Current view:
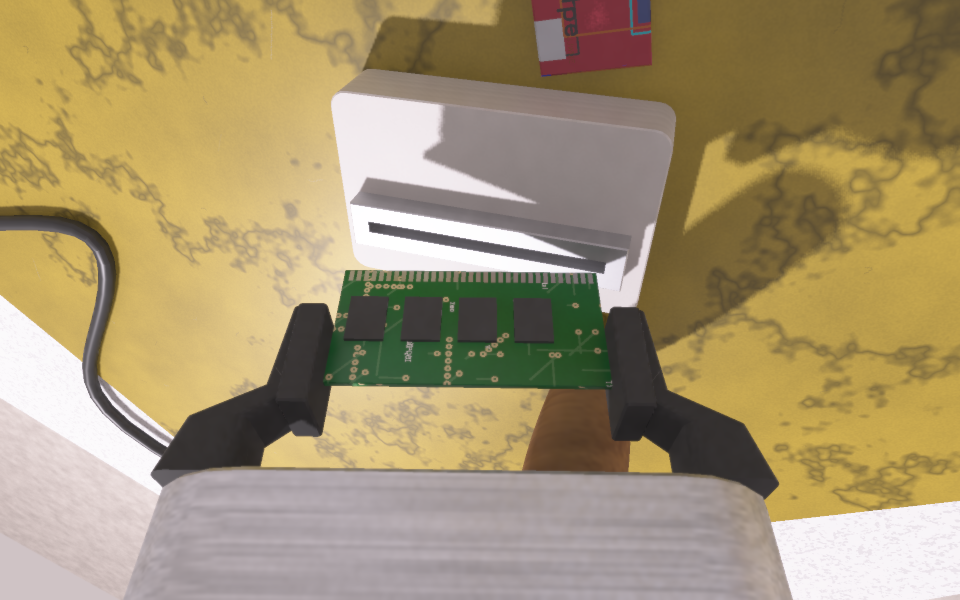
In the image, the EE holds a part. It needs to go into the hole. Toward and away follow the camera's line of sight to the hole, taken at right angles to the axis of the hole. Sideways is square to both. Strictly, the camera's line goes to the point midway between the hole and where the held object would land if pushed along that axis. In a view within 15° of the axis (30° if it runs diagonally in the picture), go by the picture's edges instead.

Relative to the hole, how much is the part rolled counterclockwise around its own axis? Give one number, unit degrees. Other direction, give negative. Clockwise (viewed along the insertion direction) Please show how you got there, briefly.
Across its leading end, its midline runs from [350, 271] to [591, 274]
Matched to the hole, that would run from [351, 273] to [591, 272]
So it's rolled about 1° clockwise
Answer: -1
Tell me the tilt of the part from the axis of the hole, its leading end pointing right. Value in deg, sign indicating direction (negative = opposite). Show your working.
Leading end at [470, 272]
30 mm back along its center line: [468, 366]
If it were straight, that would be at [433, 347]
The difference has a component of 40.0 px right
At about 4.21 px/mm, that's 40.0 / 4.21 = 9.5 mm
Its back end leans asin(9.5 / 30) = 18° that way, so its leading end points left
Answer: -18
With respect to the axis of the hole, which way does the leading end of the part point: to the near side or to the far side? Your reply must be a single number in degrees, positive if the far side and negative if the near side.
-5
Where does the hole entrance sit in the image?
[481, 246]
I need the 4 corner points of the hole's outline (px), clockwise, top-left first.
[367, 221], [606, 262], [604, 274], [369, 232]
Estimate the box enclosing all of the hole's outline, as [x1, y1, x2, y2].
[367, 221, 606, 274]
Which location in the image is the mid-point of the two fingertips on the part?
[469, 325]
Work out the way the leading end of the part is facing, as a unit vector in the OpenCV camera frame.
[0.01, -0.78, 0.63]
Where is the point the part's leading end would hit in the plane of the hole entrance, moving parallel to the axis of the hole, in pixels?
[482, 248]
